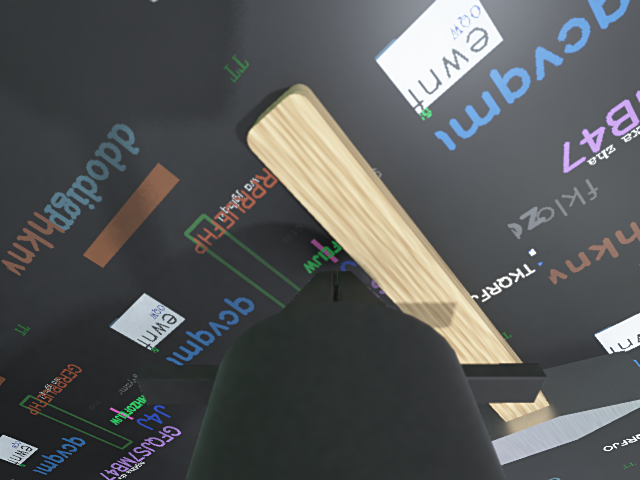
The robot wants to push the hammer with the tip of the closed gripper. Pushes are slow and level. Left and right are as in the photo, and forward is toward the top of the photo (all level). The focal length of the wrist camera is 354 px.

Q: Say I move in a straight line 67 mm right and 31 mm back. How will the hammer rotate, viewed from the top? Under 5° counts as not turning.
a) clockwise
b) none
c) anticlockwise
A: a
